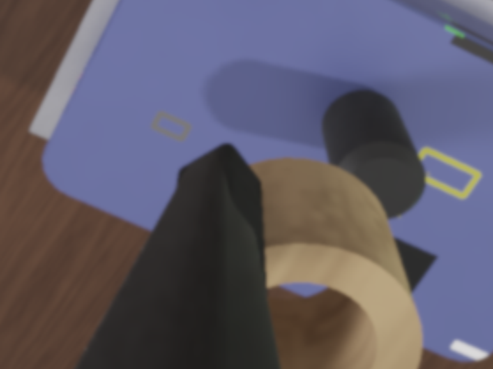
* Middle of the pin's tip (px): (382, 189)

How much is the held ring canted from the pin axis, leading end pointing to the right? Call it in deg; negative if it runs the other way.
0
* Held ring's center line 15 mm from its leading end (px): (298, 346)
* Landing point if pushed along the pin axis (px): (276, 128)

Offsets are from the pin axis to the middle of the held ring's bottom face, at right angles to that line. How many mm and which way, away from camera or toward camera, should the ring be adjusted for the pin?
16.9 mm away from the camera.
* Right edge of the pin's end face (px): (418, 182)
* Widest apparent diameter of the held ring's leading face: 205 px
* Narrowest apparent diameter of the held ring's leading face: 171 px
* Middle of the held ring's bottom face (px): (287, 245)
